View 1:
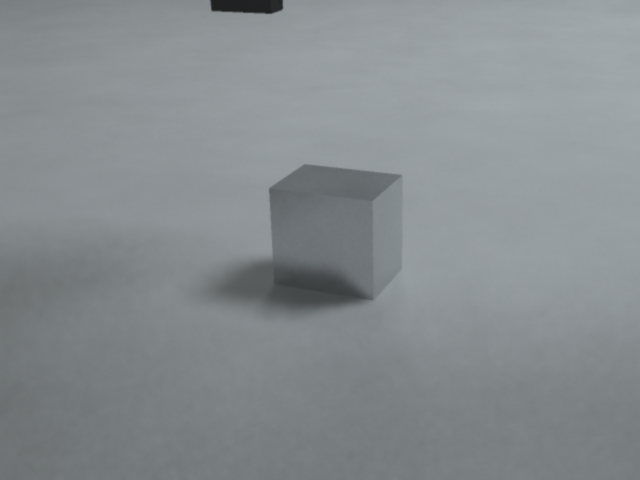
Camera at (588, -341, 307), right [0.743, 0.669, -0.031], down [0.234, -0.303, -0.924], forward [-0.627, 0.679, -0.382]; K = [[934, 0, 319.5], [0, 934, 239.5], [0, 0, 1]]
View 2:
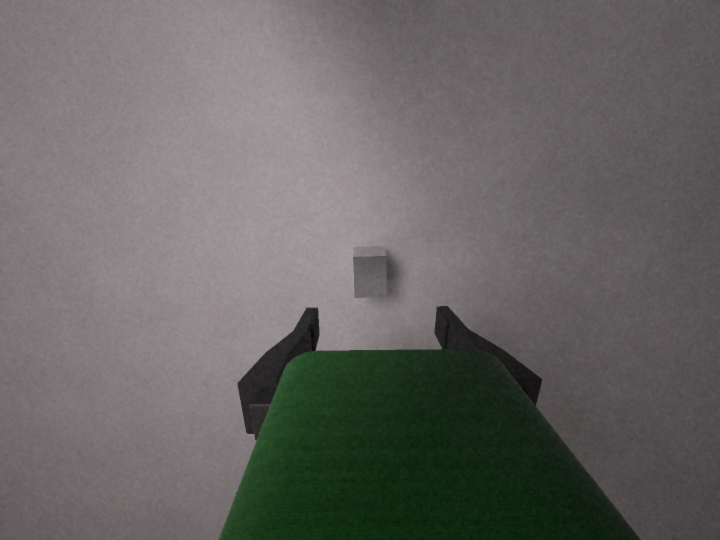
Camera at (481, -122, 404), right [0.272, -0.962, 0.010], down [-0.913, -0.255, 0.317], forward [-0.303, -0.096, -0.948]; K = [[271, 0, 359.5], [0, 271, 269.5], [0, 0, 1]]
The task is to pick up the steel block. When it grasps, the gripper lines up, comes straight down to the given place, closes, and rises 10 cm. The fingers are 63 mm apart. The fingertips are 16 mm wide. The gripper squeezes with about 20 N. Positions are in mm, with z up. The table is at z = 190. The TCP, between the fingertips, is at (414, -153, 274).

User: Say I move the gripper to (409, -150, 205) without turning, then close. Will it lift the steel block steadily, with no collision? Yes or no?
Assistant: Yes

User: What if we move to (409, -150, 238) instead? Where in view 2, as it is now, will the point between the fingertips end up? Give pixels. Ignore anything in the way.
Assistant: (367, 299)

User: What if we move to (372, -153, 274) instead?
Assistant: (356, 382)

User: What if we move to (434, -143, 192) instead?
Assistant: (365, 245)

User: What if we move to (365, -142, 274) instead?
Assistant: (336, 387)

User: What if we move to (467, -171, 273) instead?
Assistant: (443, 235)

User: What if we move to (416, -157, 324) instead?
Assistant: (400, 387)

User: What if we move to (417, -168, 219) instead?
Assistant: (393, 285)
